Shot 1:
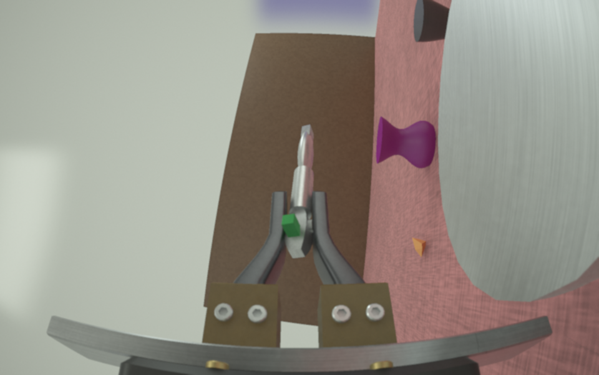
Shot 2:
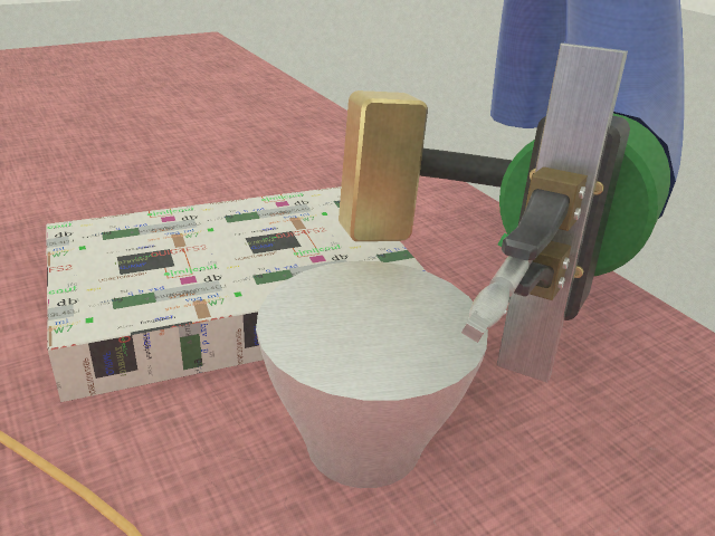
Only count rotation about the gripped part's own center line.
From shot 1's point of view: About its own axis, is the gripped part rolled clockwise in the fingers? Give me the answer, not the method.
no
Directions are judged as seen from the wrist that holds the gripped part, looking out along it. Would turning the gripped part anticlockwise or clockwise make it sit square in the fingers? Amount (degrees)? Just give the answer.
18° clockwise
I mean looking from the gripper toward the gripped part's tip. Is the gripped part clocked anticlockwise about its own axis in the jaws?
yes
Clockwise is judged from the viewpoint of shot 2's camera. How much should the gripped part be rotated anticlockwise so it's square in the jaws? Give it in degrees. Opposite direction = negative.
18
